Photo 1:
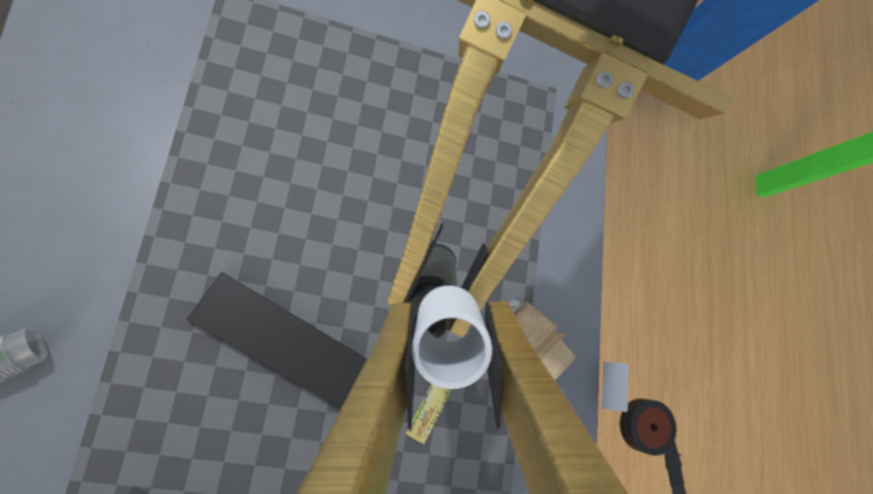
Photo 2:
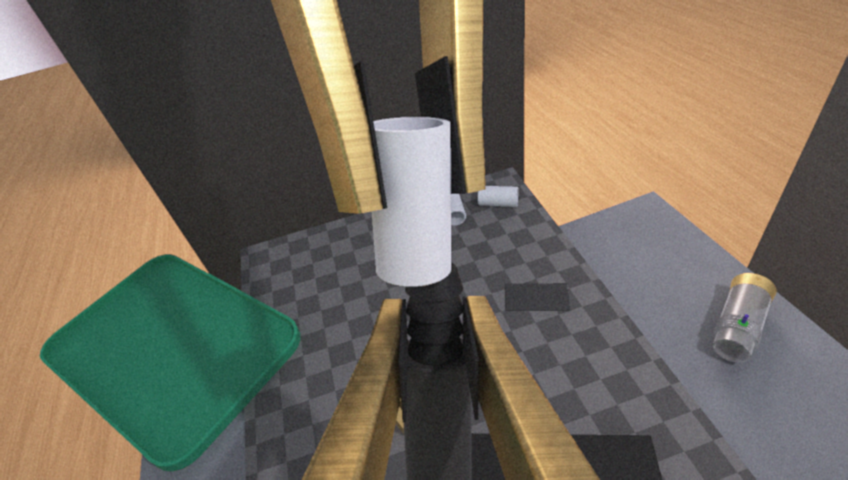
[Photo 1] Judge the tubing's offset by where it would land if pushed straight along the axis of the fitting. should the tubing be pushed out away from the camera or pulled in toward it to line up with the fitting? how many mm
pushed out away from the camera, 4.2 mm

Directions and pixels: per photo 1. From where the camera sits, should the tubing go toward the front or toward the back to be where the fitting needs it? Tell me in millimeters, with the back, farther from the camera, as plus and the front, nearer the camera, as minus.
+4.2 mm

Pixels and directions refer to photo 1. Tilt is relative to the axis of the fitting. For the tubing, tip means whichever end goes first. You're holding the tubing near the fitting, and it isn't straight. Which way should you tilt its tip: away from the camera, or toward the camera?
toward

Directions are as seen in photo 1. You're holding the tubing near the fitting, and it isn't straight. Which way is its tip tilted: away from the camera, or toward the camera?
away

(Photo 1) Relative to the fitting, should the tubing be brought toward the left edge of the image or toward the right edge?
It should be brought toward the left edge.

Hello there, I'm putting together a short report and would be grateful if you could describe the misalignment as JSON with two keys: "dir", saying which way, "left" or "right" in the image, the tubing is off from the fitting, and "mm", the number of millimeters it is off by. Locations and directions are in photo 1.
{"dir": "right", "mm": 7.5}

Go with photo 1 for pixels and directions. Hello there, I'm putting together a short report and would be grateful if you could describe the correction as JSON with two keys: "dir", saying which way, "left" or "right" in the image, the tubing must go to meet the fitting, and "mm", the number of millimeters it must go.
{"dir": "left", "mm": 7.5}
